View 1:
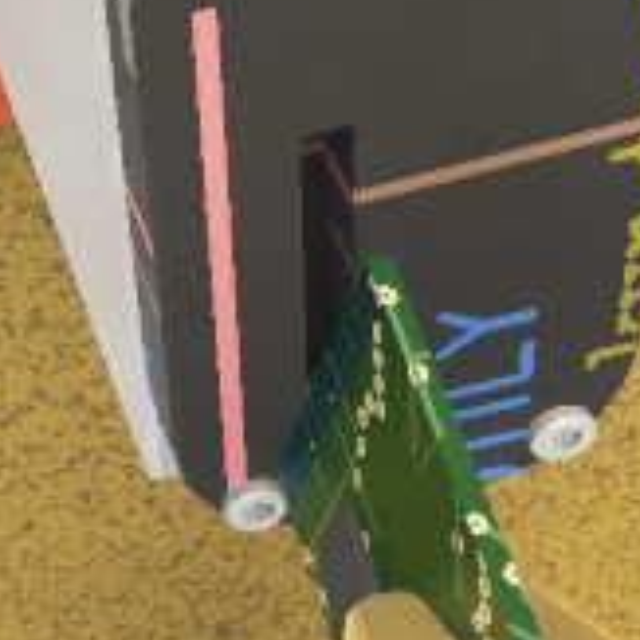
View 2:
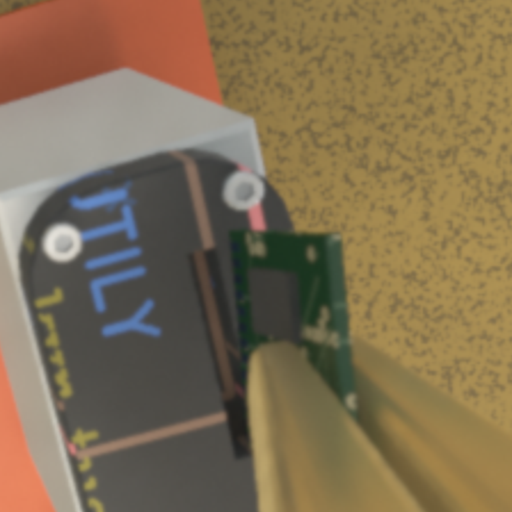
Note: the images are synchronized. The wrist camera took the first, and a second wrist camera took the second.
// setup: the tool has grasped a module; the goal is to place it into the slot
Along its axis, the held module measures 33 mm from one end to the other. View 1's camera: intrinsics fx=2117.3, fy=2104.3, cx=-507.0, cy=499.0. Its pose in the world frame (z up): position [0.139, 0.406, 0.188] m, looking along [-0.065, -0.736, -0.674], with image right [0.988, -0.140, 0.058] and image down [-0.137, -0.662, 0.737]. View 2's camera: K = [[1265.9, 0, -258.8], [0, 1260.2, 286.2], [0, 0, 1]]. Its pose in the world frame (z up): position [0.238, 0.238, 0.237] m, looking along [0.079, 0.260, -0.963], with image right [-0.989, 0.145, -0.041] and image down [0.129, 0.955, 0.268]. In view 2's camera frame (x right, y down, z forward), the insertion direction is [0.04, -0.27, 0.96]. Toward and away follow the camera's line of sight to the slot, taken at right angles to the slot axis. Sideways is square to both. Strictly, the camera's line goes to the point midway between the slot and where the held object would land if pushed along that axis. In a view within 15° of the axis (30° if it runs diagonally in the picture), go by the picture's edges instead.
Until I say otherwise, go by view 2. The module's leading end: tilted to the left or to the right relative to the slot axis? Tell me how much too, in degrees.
right, 2.9°

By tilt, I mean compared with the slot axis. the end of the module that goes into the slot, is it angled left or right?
right

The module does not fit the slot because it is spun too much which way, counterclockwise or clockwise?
clockwise

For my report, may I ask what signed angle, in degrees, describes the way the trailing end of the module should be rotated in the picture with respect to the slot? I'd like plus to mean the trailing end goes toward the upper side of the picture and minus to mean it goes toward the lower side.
-12.2°

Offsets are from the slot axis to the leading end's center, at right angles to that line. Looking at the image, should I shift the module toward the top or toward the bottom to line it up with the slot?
Shift it toward the bottom of the image.

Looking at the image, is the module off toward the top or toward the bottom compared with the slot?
It's off toward the top of the image.
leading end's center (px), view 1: (327, 370)
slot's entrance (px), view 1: (330, 290)
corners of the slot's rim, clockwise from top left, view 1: (301, 141), (355, 127), (356, 420), (309, 431)
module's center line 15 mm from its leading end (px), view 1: (395, 556)
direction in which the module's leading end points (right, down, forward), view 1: [-0.11, -0.86, 0.50]
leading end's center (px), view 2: (244, 338)
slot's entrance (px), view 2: (226, 355)
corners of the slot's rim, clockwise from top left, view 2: (188, 254), (215, 246), (262, 452), (236, 458)
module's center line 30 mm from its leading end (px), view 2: (335, 367)
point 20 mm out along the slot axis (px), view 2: (283, 411)
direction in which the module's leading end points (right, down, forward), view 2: [0.09, -0.06, 0.99]
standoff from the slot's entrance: 4.2 mm
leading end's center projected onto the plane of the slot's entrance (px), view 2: (233, 328)
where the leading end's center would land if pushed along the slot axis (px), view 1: (308, 329)

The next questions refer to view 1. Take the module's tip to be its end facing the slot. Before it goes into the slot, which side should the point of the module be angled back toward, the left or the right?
It should be angled back toward the left.
